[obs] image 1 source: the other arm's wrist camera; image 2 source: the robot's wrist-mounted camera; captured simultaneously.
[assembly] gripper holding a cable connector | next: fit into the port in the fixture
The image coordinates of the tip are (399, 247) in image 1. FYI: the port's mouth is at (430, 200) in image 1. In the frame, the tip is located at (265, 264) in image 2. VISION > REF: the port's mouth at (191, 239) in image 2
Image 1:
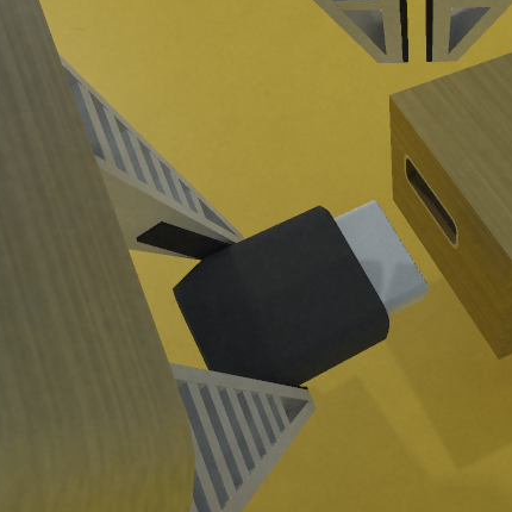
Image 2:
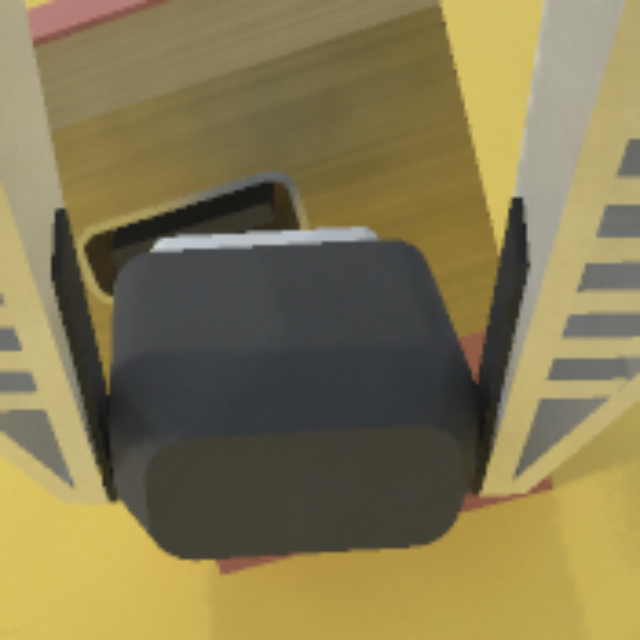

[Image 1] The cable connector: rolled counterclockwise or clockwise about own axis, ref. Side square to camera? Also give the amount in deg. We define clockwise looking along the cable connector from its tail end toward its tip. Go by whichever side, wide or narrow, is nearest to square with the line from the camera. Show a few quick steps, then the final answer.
Across its tip, its midline runs from (373, 203) to (427, 293)
Square to the camera, that would run from (376, 198) to (424, 297)
So it's rolled about 18° counterclockwise
Answer: Counterclockwise, 18°
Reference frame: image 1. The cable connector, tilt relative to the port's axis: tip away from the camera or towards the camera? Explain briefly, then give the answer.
If it were straight, the cable connector would be seen about 75° from end-on
It's seen about 73° from end-on
Its tail end leans 75 - 73 = 2° towards the camera, so its tip points away from the camera
Answer: Away
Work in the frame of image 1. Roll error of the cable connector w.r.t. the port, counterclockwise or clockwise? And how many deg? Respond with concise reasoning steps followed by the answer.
Across its tip, its midline runs from (373, 203) to (427, 293)
Matched to the port, that would run from (372, 212) to (429, 286)
So it's rolled about 16° clockwise
Answer: Clockwise, 16°
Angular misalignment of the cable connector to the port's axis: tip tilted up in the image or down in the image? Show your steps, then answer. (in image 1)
Tip at (399, 247)
30 mm back along its center line: (230, 331)
If it were straight, that would be at (224, 320)
The difference has a component of 12.4 px down in the image
At about 6.61 px/mm, that's 12.4 / 6.61 = 1.9 mm
Its tail end leans asin(1.9 / 30) = 4° that way, so its tip points up in the image
Answer: Up
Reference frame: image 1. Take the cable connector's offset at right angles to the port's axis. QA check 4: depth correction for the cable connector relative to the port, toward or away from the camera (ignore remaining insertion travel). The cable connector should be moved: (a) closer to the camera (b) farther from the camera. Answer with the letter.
b
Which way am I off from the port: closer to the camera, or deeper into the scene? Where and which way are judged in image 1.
Closer to the camera.
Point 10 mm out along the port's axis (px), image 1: (378, 221)
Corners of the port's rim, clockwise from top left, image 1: (406, 154), (457, 226), (455, 248), (406, 177)
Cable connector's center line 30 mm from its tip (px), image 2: (297, 453)
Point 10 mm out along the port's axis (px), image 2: (186, 290)
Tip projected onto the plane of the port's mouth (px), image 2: (266, 219)
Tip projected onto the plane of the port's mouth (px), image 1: (448, 227)
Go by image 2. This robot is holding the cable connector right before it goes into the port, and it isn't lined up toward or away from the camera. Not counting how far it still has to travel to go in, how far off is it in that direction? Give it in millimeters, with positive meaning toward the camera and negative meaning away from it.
+2.3 mm
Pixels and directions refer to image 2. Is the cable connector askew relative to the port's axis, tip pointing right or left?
Left
